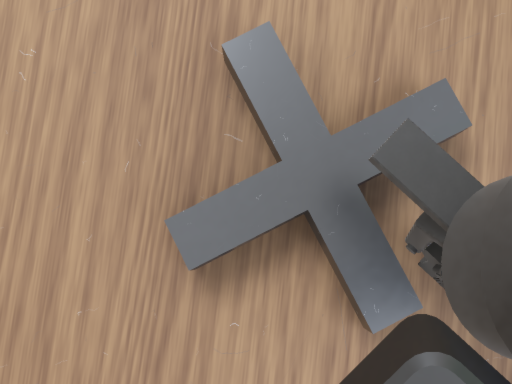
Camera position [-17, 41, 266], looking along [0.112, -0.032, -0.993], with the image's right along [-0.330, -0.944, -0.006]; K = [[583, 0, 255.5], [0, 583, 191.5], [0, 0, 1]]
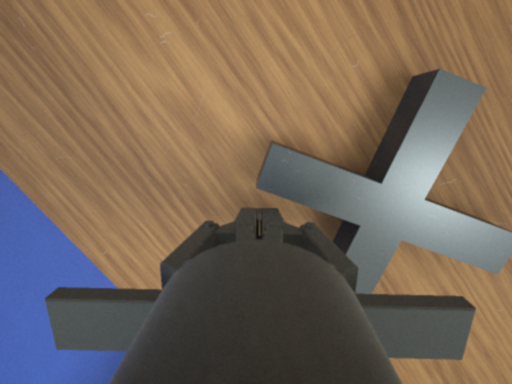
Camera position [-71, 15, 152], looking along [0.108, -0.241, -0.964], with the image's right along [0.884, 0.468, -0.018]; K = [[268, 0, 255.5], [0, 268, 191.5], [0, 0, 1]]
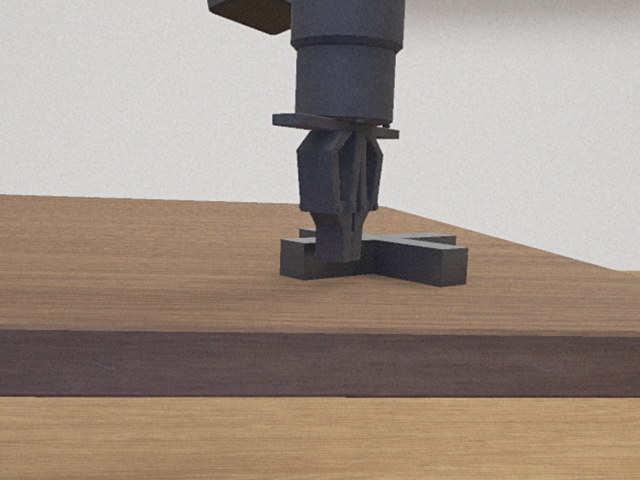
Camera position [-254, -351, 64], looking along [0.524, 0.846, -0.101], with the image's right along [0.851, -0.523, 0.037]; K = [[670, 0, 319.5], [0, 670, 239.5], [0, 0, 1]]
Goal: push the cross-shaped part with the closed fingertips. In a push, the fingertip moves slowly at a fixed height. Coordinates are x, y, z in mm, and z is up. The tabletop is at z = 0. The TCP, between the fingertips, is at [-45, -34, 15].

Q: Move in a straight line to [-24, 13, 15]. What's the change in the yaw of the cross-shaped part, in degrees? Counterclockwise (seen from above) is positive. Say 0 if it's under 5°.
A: -27

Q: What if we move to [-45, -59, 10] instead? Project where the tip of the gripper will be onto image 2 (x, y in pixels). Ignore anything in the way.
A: [239, 254]

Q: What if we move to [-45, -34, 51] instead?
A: [258, 256]

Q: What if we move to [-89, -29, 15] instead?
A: [189, 178]
